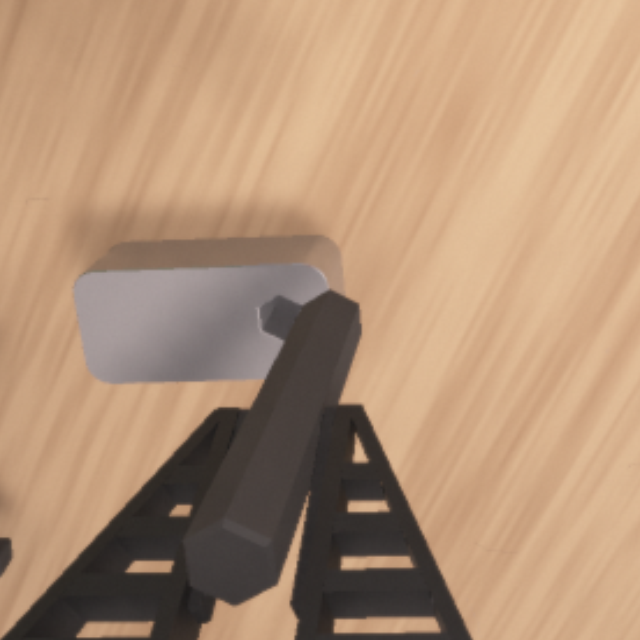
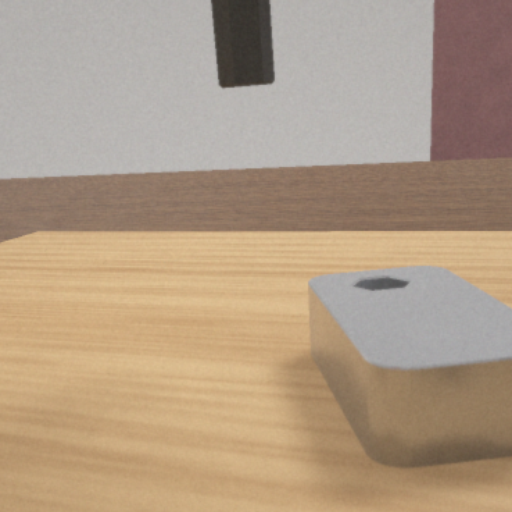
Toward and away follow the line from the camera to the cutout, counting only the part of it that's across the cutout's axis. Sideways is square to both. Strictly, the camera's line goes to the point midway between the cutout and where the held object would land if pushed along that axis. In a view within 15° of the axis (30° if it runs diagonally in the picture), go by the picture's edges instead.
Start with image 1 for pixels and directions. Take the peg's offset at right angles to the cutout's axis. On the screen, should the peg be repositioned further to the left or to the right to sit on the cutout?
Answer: It should be repositioned further to the left.

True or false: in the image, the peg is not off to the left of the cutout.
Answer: True

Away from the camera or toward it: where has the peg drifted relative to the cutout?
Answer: Toward it

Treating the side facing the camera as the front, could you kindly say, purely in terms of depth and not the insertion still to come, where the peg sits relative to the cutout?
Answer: In front of it

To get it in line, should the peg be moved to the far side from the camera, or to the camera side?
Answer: To the far side from the camera, 34 mm.
